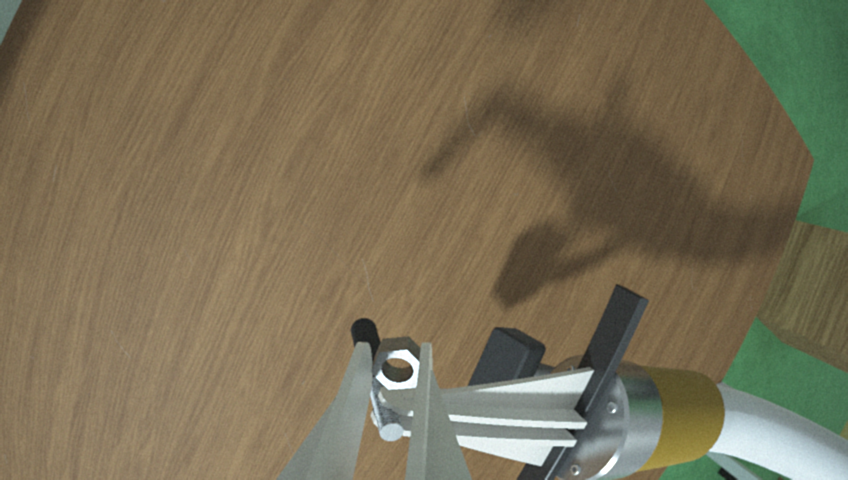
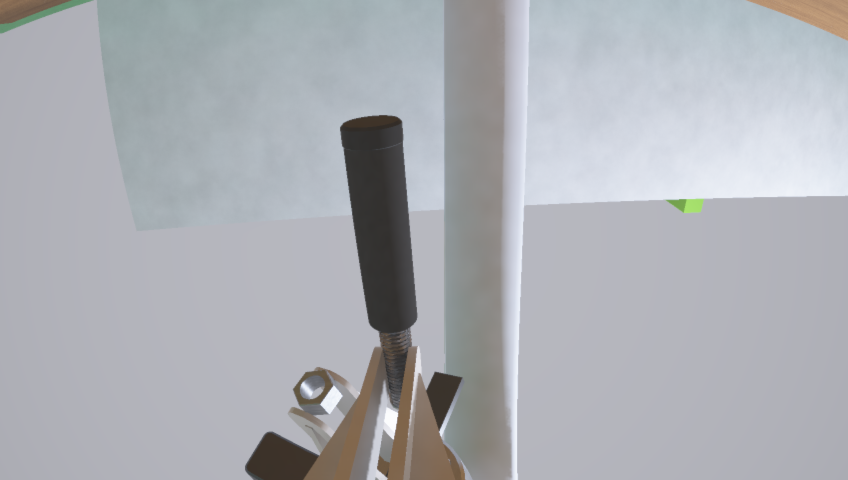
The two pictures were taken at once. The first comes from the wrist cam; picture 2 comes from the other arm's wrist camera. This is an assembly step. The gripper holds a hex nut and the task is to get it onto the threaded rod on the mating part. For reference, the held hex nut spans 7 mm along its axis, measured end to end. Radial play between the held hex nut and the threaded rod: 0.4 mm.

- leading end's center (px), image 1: (400, 355)
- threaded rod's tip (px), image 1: (391, 432)
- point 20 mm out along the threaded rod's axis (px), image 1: (404, 475)
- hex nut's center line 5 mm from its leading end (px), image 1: (398, 366)
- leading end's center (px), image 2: (312, 387)
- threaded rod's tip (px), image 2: (403, 400)
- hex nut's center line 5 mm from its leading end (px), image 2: (319, 395)
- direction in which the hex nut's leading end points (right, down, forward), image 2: [-0.28, -0.73, -0.62]
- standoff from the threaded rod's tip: 3.9 mm
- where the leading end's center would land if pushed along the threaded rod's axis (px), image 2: (309, 378)
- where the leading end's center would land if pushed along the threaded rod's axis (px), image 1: (397, 349)

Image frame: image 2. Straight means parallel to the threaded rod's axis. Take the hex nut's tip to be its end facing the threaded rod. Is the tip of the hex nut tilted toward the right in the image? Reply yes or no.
no

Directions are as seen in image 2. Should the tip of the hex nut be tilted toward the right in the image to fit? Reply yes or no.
yes

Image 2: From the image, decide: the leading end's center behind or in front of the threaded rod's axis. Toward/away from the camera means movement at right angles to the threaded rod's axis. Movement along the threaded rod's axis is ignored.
behind

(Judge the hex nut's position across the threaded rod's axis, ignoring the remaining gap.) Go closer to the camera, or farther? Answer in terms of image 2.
Closer.

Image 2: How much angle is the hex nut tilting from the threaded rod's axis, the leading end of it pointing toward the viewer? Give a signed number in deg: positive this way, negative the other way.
9
